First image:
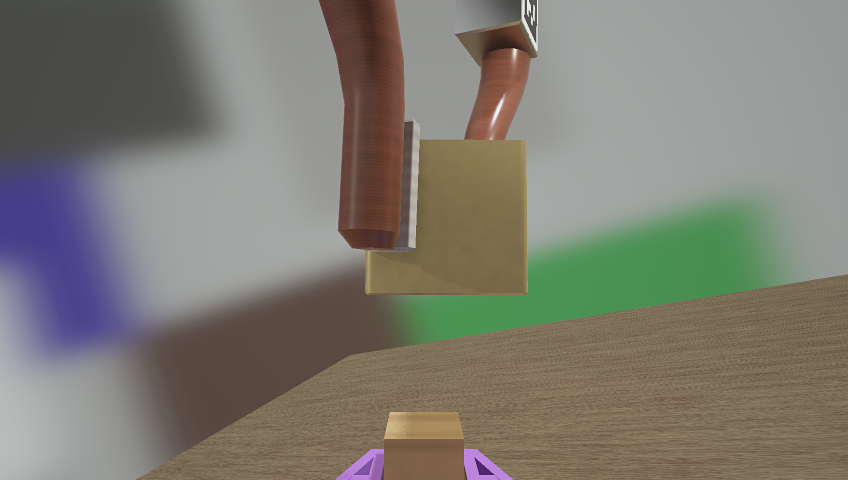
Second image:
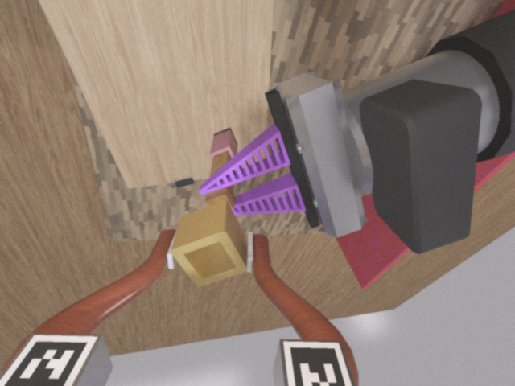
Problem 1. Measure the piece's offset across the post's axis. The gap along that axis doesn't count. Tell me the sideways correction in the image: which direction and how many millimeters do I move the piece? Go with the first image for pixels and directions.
Left, 3 mm
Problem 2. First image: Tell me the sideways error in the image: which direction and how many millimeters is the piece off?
Right, 3 mm
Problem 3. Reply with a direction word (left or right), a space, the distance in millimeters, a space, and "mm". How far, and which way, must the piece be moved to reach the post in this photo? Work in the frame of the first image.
left 3 mm
